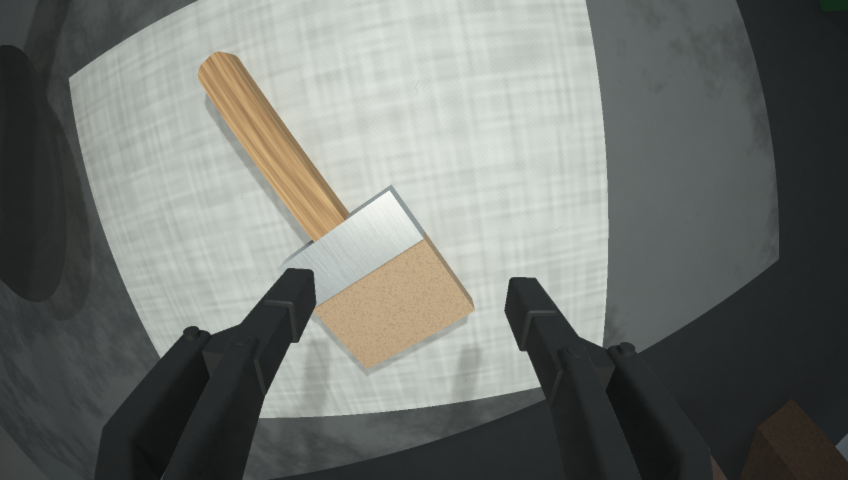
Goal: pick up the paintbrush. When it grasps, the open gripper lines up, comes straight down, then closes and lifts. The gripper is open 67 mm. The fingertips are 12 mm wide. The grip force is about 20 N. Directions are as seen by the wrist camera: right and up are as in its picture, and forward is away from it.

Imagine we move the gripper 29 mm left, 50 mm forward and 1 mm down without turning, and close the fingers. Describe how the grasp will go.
A finger hits the paintbrush on the way in.
